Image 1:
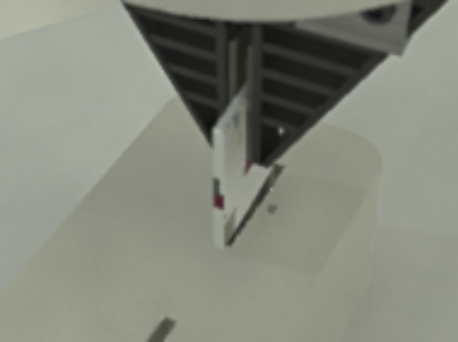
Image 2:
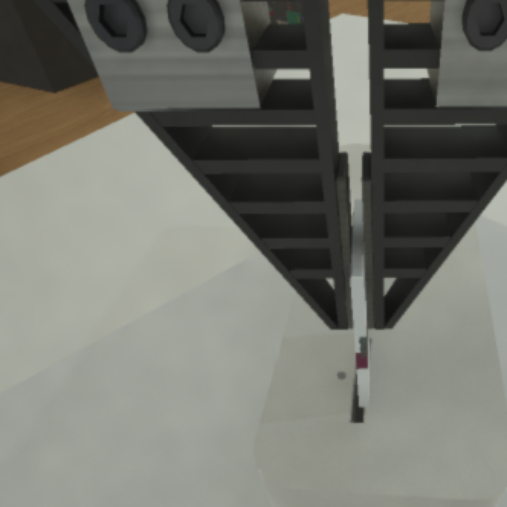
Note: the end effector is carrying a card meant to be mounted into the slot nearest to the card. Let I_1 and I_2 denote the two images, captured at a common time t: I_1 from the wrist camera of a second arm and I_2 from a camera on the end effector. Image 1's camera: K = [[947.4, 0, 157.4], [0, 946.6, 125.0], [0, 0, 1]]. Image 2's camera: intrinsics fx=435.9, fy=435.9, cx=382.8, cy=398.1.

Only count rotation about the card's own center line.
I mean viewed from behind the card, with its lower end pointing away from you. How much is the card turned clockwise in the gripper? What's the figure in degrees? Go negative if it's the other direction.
0

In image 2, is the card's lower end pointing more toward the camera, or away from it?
Away
